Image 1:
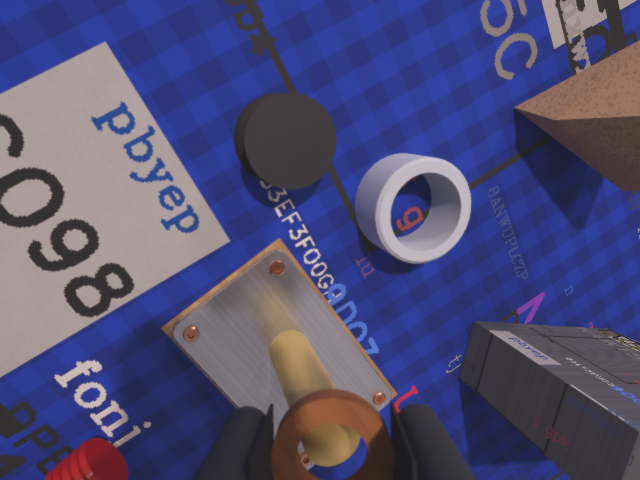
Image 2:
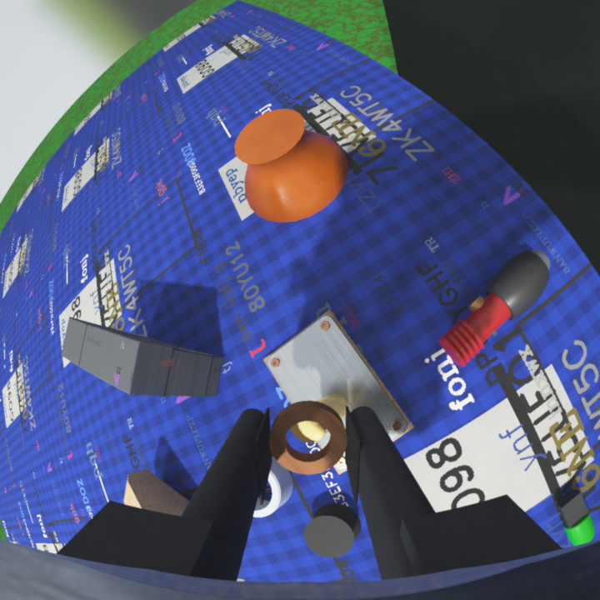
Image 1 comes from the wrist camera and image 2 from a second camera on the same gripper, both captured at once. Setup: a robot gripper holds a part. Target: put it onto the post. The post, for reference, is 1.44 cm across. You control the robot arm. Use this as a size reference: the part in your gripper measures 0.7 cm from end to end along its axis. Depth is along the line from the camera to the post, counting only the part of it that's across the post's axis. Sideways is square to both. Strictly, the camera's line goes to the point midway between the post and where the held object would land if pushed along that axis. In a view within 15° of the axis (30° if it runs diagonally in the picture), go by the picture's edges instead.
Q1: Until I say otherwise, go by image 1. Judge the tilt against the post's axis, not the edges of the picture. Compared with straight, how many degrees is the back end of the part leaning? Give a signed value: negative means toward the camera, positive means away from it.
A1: -18°
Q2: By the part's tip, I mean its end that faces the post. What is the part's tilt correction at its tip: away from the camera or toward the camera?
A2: The tip needs 18° toward the camera.
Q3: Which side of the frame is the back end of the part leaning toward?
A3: Left
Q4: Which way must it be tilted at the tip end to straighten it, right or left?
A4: left
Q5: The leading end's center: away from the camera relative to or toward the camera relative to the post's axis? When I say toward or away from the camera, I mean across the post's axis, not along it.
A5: Toward
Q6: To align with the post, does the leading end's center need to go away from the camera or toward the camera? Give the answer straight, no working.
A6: Away
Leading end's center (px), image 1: (332, 446)
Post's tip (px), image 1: (332, 439)
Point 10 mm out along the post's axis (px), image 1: (345, 467)
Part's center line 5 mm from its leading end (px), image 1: (332, 456)
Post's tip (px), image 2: (307, 424)
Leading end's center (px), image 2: (308, 434)
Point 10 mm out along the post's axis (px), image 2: (299, 429)
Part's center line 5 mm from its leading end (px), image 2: (308, 440)
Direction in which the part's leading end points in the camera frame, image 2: [0.02, 0.00, 1.00]
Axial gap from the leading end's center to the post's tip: 6 mm
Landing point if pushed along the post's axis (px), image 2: (312, 431)
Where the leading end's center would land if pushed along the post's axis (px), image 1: (325, 431)
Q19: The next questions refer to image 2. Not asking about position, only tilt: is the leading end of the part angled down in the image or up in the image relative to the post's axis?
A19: Up
